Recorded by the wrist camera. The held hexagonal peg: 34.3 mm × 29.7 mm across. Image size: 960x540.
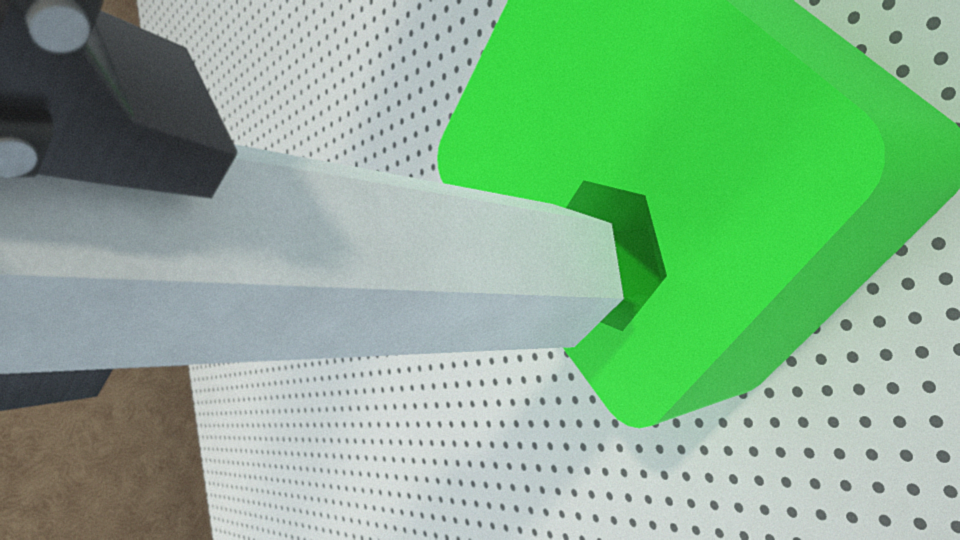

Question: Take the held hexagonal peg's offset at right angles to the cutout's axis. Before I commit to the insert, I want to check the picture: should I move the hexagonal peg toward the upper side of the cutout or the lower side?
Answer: Move it toward the upper side in the picture.
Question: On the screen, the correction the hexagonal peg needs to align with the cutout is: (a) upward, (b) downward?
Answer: (a) upward
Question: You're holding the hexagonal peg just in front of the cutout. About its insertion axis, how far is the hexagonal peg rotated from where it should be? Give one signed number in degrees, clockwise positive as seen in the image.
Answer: +3°
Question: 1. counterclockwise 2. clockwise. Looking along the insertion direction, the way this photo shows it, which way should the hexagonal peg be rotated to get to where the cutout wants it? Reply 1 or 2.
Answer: 1
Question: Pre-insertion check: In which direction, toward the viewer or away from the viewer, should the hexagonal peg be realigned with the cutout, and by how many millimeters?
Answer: Away from the viewer, 3 mm
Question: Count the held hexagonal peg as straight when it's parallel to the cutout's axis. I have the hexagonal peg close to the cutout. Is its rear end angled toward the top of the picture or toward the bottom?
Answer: Top
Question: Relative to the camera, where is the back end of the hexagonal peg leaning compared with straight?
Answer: Toward the camera
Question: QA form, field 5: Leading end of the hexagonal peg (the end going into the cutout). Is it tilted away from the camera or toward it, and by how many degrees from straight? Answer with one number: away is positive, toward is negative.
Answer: 8°
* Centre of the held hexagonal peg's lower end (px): [563, 274]
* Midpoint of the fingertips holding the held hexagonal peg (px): [138, 232]
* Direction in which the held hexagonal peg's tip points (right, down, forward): [0.66, 0.05, 0.75]
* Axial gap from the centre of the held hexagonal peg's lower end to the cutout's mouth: 18 mm
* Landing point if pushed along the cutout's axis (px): [613, 268]
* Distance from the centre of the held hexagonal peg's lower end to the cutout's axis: 5 mm
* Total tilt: 11 deg
